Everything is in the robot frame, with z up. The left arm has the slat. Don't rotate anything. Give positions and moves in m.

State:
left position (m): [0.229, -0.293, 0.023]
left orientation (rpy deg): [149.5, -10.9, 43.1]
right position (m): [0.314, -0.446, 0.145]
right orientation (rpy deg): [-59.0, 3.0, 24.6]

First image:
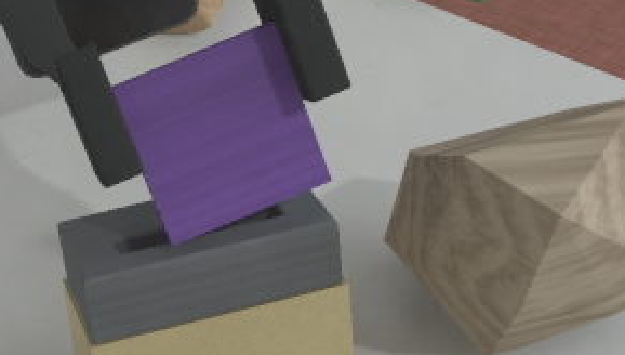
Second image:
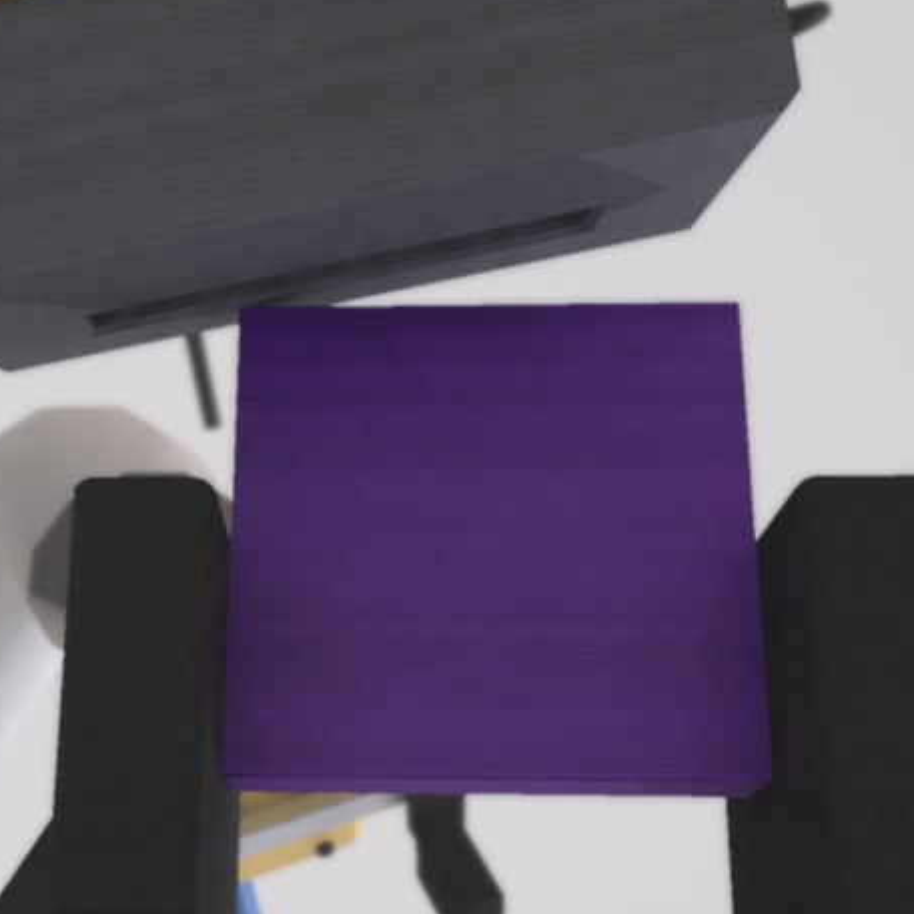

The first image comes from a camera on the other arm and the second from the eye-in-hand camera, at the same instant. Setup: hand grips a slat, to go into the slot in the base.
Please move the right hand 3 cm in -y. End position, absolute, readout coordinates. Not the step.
[0.314, -0.476, 0.145]

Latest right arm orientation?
[-59.0, 3.0, 24.6]
